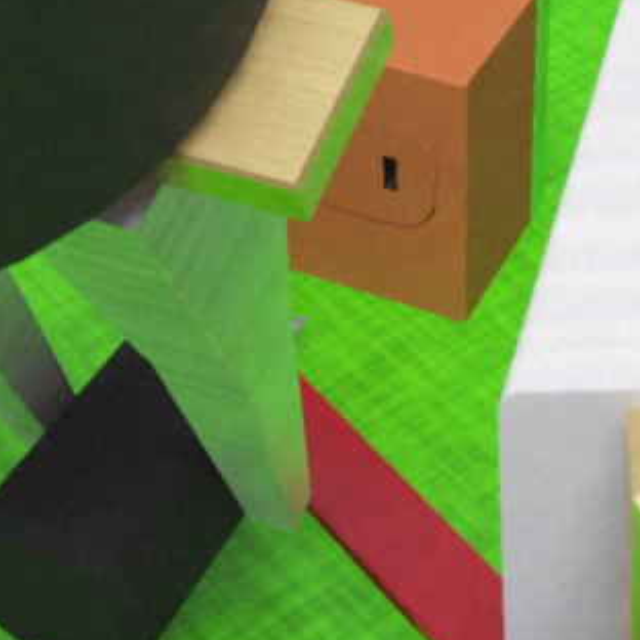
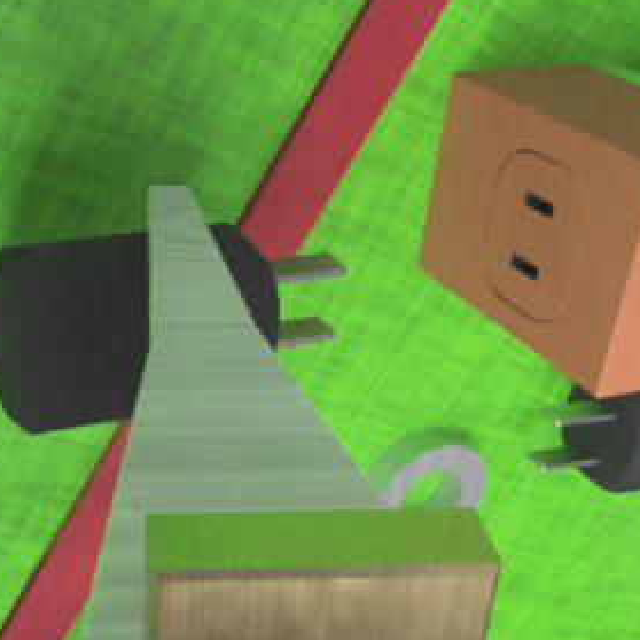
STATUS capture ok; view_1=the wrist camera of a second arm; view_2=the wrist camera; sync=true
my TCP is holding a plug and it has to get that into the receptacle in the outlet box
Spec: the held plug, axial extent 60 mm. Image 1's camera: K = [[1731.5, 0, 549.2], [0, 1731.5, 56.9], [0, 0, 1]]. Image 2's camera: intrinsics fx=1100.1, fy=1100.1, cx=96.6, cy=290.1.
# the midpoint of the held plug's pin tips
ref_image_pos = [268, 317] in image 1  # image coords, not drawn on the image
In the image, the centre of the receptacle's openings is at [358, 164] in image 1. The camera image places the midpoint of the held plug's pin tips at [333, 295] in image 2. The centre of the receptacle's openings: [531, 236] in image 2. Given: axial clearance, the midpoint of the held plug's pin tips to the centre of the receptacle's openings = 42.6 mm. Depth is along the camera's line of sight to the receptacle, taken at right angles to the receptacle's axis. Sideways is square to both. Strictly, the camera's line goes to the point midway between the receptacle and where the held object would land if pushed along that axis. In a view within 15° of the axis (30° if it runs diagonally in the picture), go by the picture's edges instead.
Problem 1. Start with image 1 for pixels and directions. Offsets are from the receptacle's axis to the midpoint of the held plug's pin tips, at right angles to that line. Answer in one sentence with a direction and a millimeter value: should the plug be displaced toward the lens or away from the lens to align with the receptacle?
It should be displaced 5 mm away from the lens.
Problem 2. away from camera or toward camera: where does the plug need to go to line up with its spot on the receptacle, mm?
away from camera, 5 mm
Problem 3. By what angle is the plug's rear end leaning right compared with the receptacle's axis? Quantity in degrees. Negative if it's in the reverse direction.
-0.1
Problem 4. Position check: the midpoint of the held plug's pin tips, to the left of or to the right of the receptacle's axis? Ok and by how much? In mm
right, 4 mm
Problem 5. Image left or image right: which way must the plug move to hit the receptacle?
Image left
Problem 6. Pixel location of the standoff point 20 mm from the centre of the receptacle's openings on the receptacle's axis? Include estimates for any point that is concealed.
[305, 232]
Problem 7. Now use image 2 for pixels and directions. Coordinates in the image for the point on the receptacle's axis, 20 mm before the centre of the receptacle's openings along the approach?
[441, 247]
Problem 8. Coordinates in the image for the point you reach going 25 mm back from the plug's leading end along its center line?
[203, 314]
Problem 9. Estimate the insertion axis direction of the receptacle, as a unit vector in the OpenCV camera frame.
[0.94, -0.12, 0.31]
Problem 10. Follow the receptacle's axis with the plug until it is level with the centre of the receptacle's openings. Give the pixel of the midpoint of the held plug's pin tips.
[532, 268]
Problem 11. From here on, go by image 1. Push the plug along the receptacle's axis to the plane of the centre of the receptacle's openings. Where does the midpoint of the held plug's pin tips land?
[386, 164]
